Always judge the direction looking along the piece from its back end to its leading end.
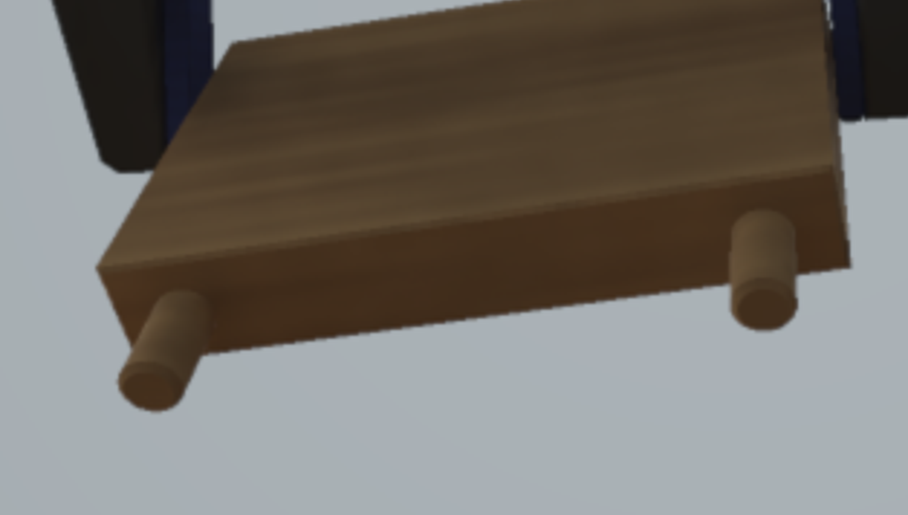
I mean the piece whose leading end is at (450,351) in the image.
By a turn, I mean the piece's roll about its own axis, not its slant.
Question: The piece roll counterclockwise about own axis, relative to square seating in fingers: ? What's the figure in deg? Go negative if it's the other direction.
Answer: -4.5
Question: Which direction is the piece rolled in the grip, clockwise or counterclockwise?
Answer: clockwise
